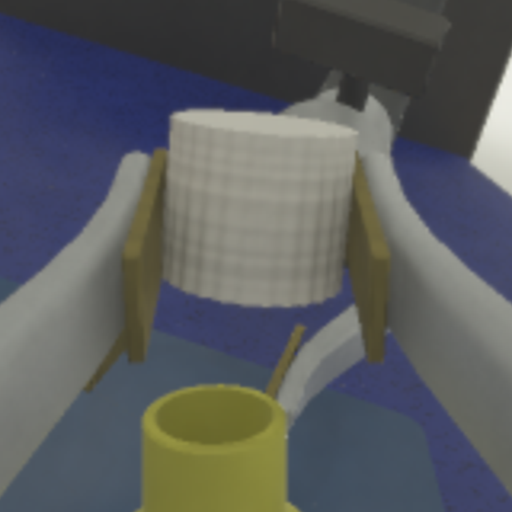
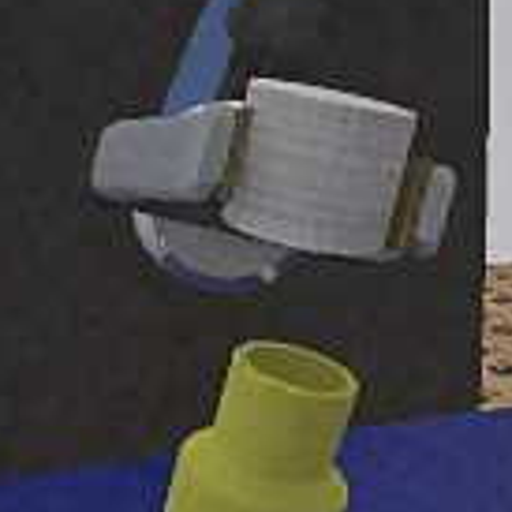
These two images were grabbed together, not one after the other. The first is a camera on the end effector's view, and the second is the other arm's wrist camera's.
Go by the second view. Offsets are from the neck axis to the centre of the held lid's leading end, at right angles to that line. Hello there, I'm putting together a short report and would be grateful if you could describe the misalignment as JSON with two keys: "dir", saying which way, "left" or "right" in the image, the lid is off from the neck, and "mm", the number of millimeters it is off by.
{"dir": "left", "mm": 6.8}
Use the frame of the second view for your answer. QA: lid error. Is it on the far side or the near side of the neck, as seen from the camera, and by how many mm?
Far side, 1.8 mm
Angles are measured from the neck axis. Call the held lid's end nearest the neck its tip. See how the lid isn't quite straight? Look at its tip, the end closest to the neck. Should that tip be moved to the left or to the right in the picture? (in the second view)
Left
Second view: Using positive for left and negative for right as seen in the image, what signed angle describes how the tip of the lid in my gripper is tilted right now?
-5.2°
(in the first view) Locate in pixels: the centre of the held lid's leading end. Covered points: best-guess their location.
(250, 275)
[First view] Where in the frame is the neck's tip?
(214, 414)
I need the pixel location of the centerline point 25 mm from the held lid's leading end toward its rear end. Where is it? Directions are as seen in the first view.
(264, 123)
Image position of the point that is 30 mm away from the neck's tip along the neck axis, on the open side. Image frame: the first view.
(213, 241)
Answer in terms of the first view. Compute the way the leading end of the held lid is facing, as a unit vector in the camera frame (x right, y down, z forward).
[-0.09, 0.99, 0.08]
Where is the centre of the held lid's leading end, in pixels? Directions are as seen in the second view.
(303, 230)
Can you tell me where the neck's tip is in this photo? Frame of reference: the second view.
(297, 367)
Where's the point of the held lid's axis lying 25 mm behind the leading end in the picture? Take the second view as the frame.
(333, 96)
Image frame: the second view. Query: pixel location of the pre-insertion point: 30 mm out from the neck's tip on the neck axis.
(347, 218)
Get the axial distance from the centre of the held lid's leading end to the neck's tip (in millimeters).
25.2 mm
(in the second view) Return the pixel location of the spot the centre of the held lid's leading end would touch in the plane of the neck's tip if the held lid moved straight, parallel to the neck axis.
(264, 354)
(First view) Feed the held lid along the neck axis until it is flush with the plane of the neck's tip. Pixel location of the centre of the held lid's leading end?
(250, 423)
